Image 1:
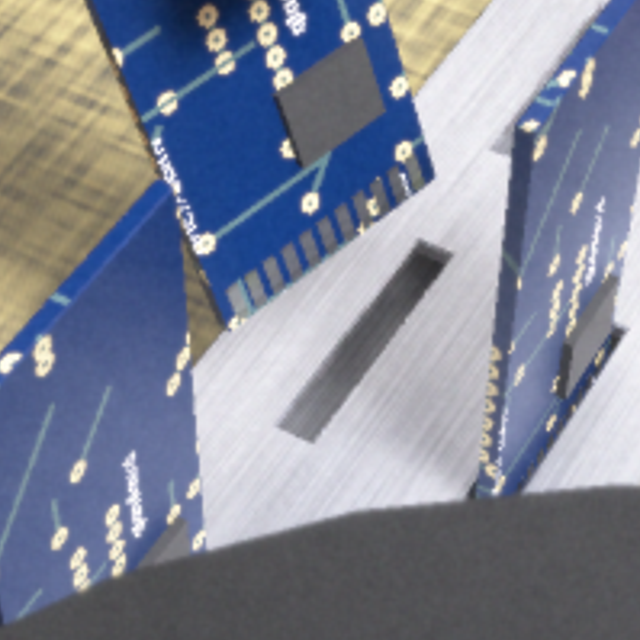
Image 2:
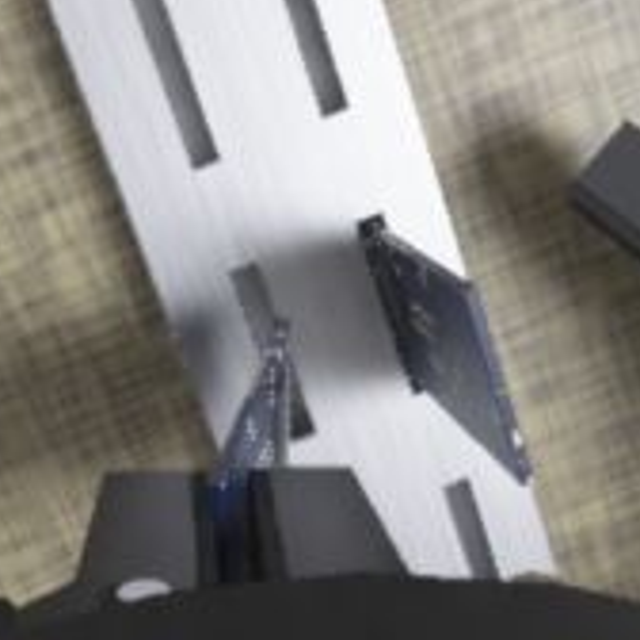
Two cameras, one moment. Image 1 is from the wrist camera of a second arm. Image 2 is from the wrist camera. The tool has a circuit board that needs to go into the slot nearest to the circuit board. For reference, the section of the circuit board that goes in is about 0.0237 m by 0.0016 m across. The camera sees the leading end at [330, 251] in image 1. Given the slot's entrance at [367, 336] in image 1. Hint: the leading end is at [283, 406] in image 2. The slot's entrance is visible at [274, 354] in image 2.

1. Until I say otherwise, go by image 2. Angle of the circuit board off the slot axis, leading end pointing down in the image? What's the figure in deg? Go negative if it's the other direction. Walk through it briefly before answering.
Leading end at [283, 406]
30 mm back along its center line: [248, 504]
If it were straight, that would be at [331, 477]
The difference has a component of 29.1 px down in the image
At about 8.51 px/mm, that's 29.1 / 8.51 = 3.4 mm
Its back end leans asin(3.4 / 30) = 7° that way, so its leading end points up in the image
Final answer: -7

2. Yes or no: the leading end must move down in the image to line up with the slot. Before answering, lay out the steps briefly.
Leading end at [283, 406], slot at [274, 354]
Gap along the axis ≈ 13.0 mm
Pushed straight in, it lands at [267, 381]
Its miss has a component of 26.1 px down in the image
Scale that way ≈ 7.12 px/mm
Offset = 26.1 / 7.12 = 3.7 mm
Final answer: No

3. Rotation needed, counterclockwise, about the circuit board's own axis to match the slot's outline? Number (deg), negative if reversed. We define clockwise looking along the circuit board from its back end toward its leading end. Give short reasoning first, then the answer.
Across its leading end, its midline runs from [277, 405] to [290, 406]
Matched to the slot, that would run from [278, 407] to [289, 404]
So it's rolled about 19° clockwise
Final answer: 19
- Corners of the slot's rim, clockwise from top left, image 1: [418, 240], [451, 254], [312, 441], [277, 424]
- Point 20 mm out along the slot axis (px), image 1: [371, 181]
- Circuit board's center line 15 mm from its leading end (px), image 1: [279, 109]
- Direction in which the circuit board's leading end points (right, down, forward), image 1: [0.28, 0.72, 0.64]
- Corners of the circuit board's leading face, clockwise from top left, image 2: [277, 318], [290, 318], [289, 489], [277, 489]
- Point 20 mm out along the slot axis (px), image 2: [302, 392]
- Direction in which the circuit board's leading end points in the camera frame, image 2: [0.22, -0.42, 0.88]
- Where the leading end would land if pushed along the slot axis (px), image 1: [329, 349]

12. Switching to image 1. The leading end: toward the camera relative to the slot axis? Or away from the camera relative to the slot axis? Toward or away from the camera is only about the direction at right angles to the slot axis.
Toward
